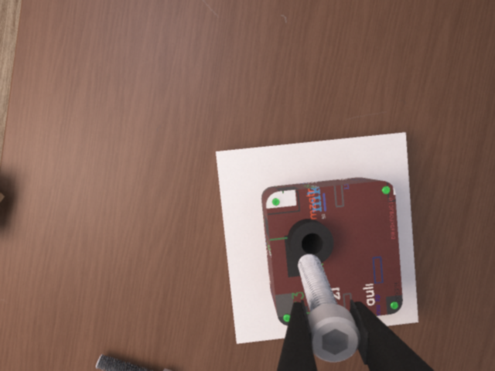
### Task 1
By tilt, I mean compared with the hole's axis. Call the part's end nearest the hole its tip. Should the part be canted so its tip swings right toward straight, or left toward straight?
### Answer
Left
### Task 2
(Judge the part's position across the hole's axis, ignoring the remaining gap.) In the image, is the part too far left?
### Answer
Yes
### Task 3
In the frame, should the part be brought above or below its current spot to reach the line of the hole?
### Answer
Above
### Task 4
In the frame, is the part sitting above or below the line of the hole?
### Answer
Below
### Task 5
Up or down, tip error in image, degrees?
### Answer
Up 8°
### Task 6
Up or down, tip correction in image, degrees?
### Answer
Down 8°
